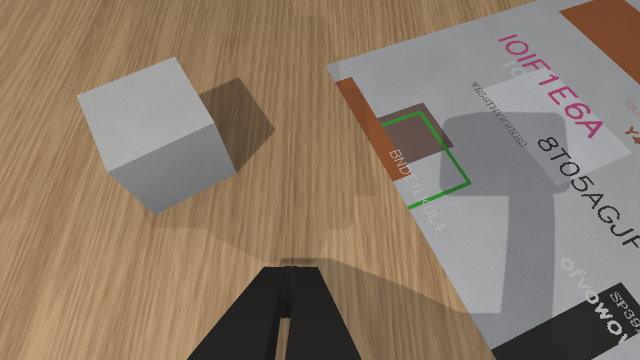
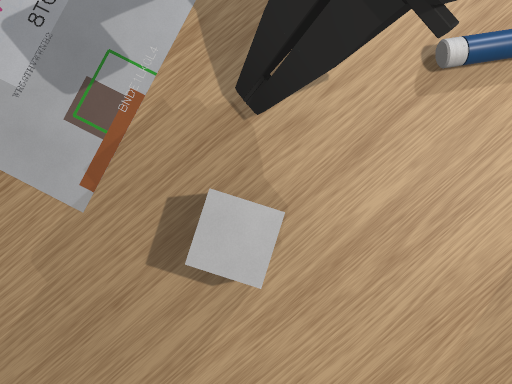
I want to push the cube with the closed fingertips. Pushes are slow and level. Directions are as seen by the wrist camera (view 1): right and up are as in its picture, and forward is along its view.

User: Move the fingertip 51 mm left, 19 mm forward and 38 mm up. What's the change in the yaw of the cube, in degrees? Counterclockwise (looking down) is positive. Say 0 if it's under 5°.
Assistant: -22

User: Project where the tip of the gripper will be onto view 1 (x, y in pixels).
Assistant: (177, 176)

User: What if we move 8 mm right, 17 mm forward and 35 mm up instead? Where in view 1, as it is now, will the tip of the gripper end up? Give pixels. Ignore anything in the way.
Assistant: (314, 182)

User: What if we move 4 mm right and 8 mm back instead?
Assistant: (300, 279)

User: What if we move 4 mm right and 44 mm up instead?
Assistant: (302, 157)

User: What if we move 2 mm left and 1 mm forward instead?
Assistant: (286, 273)
